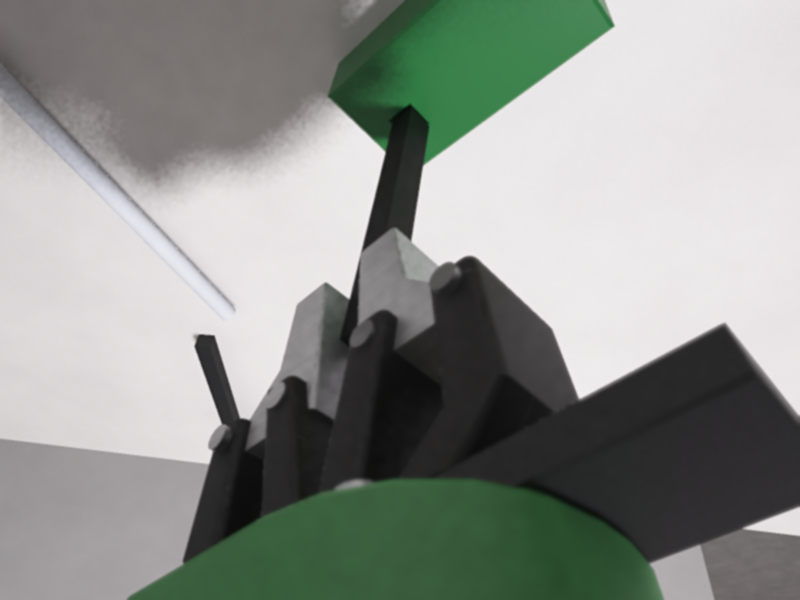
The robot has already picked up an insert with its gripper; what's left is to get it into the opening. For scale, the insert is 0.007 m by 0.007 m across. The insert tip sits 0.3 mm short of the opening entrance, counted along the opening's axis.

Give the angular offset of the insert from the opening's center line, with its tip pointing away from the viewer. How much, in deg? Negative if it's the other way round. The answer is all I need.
2
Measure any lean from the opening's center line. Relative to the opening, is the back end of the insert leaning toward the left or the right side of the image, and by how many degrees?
Toward the left side, 2 degrees
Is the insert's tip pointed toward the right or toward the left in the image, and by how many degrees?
Toward the right, 2°
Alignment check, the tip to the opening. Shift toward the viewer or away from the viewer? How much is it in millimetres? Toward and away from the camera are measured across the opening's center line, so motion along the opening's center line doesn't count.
Toward, 0.5 mm
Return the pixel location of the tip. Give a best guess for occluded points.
x=410, y=124
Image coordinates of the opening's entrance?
x=409, y=122
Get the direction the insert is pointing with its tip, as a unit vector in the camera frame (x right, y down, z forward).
[0.11, -0.70, 0.71]
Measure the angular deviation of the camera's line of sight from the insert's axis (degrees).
29°
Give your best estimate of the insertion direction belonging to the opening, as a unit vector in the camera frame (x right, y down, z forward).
[0.08, -0.72, 0.69]
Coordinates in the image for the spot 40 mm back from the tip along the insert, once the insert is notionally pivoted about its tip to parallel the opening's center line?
x=398, y=219
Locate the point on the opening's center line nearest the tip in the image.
x=408, y=122
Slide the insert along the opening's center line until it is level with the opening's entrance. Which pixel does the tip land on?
x=411, y=123
